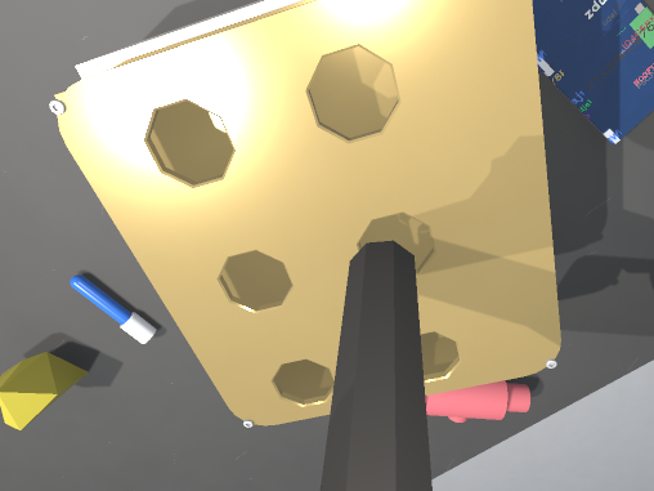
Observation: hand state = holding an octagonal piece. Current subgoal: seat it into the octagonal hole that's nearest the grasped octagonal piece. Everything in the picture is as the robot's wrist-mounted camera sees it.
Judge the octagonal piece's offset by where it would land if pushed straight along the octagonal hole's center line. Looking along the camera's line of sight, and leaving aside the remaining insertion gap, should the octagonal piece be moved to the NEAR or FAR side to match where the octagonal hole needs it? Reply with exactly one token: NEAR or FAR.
NEAR
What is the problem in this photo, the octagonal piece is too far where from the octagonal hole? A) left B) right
A
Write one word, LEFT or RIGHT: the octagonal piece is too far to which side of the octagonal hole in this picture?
LEFT
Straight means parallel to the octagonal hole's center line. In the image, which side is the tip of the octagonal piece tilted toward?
Right
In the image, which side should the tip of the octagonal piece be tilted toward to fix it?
Left
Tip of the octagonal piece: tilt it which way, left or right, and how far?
3° to the left
